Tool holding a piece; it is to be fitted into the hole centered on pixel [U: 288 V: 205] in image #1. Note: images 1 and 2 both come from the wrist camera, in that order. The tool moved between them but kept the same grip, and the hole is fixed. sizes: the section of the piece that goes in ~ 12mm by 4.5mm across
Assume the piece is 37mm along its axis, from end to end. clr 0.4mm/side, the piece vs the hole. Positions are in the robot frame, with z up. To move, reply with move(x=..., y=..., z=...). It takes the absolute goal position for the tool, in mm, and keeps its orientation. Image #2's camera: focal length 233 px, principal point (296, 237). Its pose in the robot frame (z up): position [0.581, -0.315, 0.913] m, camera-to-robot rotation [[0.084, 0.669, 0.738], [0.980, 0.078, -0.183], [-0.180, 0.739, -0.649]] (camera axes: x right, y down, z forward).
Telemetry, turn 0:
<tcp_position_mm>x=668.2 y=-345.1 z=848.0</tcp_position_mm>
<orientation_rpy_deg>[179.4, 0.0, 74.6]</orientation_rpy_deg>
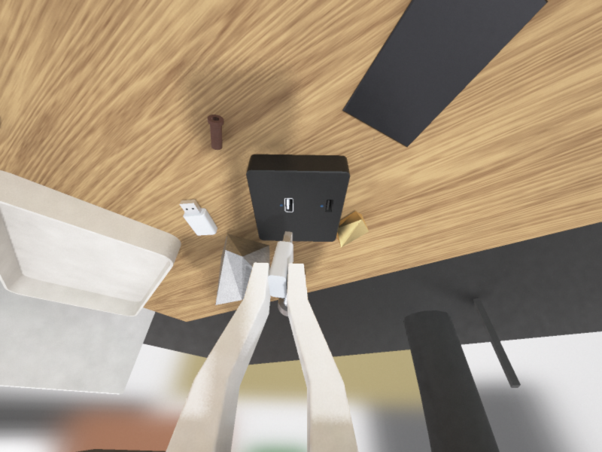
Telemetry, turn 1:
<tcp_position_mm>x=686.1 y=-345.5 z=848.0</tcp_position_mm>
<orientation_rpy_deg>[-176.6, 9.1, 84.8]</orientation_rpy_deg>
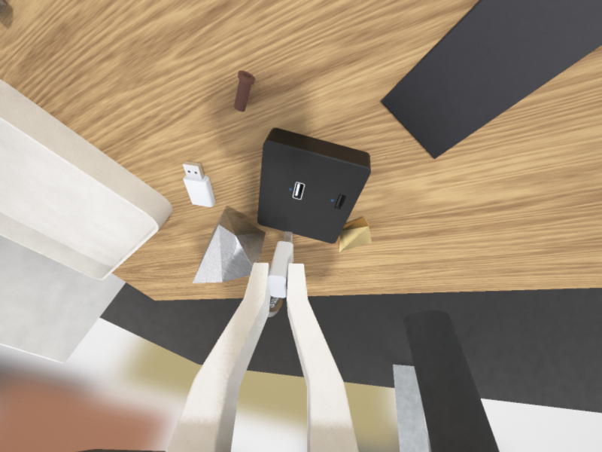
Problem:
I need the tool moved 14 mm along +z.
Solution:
move(x=686.1, y=-345.5, z=862.0)
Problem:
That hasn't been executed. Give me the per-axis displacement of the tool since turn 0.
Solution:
x=17.9 y=-0.4 z=0.0
